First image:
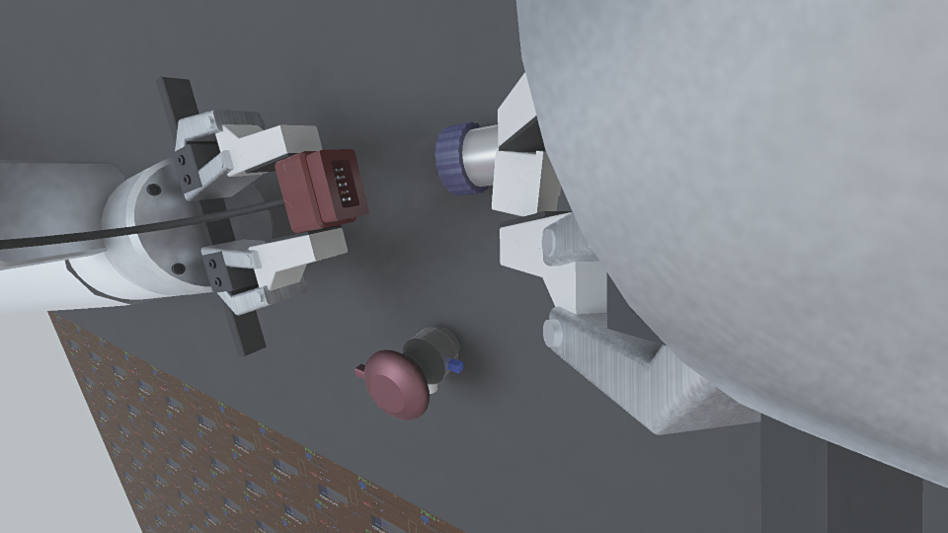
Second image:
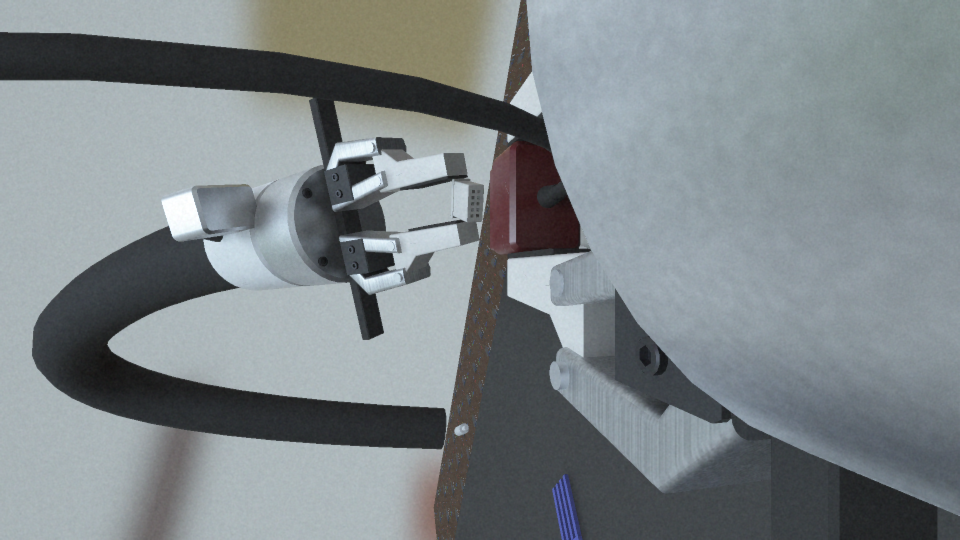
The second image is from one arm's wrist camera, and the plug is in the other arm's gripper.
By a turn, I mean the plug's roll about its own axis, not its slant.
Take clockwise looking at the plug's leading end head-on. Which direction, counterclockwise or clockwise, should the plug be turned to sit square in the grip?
Counterclockwise
